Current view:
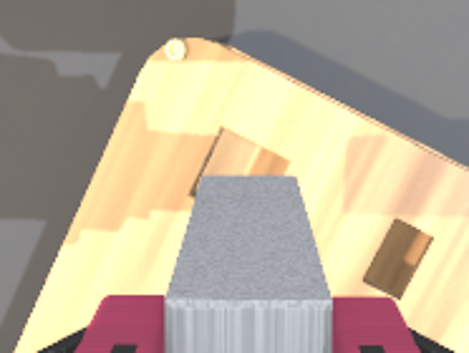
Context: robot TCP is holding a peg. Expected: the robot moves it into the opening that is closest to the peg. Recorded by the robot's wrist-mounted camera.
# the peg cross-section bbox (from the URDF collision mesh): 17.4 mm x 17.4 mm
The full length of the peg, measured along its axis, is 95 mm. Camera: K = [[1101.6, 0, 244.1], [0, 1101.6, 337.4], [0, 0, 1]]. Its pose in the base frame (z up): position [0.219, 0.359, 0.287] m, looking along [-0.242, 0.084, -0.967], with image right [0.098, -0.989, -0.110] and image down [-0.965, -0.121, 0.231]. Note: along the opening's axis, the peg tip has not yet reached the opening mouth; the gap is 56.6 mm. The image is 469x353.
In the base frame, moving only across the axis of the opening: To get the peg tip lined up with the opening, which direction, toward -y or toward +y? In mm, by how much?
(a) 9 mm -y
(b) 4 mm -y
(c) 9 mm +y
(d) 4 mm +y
c
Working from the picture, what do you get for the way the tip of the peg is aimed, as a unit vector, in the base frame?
[0.04, 0.11, -0.99]
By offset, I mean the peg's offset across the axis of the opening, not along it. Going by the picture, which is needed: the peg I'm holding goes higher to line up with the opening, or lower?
higher
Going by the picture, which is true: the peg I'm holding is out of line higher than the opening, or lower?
lower
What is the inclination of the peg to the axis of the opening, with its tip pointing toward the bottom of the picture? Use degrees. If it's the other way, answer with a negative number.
-2.8
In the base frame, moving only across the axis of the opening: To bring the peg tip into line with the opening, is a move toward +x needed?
yes
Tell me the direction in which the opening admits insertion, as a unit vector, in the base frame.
[0.00, 0.00, -1.00]
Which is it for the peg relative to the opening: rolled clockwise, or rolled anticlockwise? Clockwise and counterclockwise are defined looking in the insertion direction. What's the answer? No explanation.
anticlockwise
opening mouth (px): (238, 178)
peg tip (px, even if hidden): (249, 221)
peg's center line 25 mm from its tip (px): (248, 248)
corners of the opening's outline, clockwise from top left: (221, 127), (289, 161), (255, 229), (188, 195)
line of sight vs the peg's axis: 10.2°
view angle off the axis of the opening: 8.4°
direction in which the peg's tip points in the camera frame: [0.01, -0.28, 0.96]
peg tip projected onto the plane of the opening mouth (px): (274, 190)
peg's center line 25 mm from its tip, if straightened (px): (232, 240)
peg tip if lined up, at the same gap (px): (203, 205)
